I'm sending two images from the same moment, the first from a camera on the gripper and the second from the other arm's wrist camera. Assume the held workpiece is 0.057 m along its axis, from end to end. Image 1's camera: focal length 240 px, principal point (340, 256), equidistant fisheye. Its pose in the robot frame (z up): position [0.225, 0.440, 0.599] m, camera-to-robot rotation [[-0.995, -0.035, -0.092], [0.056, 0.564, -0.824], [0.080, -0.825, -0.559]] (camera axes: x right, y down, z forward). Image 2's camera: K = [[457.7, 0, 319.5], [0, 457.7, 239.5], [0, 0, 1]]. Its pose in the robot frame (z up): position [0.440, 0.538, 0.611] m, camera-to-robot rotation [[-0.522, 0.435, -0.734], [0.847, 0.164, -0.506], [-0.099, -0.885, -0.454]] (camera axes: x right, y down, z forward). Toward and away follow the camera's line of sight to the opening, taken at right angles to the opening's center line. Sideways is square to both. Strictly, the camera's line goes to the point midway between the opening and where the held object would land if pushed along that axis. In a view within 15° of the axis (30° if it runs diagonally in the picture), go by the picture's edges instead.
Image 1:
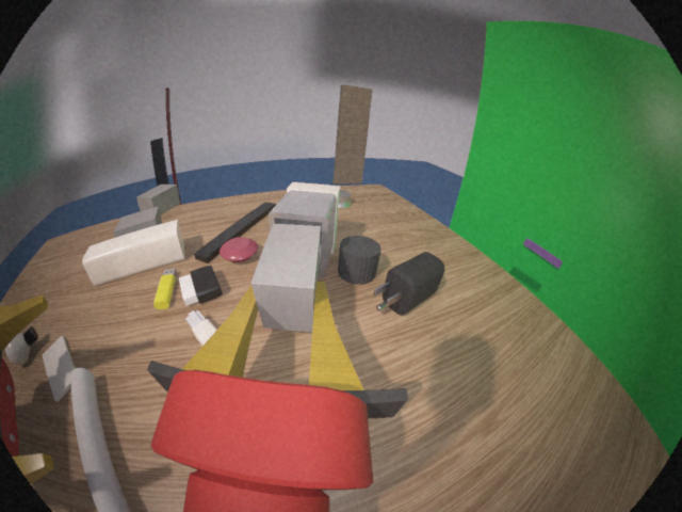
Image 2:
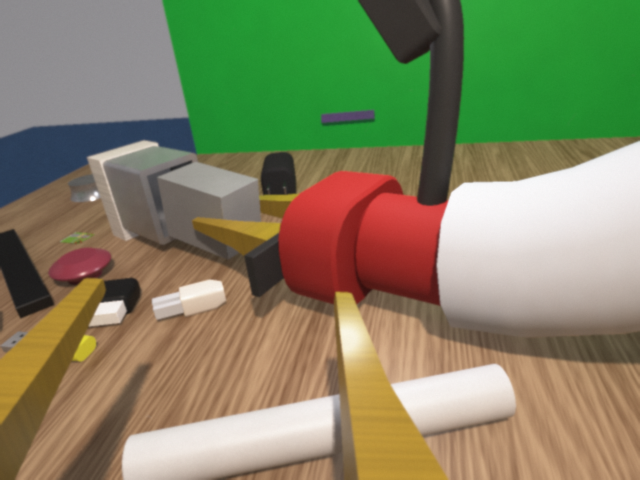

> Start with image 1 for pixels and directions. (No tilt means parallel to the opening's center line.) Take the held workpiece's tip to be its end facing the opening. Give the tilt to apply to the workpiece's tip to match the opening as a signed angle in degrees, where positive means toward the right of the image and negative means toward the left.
+8°
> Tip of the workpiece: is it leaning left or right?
Left.
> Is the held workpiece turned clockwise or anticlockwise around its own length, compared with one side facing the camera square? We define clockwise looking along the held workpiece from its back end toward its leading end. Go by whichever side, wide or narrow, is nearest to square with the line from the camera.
anticlockwise
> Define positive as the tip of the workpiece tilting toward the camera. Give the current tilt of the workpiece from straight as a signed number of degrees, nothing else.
4
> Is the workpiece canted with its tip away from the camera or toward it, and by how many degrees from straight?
Tip toward the camera, 4°
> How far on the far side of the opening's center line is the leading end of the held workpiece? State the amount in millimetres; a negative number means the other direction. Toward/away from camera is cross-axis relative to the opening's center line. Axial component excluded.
-1
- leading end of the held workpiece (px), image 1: (297, 249)
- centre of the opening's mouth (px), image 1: (297, 247)
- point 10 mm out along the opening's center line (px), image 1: (294, 254)
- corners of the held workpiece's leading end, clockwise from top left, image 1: (273, 223), (320, 226), (318, 271), (277, 268)
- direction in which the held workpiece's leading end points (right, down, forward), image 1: [-0.01, -0.65, 0.76]
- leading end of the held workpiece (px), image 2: (182, 198)
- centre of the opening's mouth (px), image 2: (178, 198)
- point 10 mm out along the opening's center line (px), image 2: (186, 201)
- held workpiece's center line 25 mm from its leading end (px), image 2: (207, 207)
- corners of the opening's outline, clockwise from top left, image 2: (146, 175), (191, 159), (205, 218), (164, 238)
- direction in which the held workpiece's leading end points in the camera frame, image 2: [-0.83, -0.28, 0.48]
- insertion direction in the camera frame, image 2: [-0.76, -0.23, 0.61]
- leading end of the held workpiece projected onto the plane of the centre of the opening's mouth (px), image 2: (178, 197)
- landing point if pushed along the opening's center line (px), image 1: (298, 246)
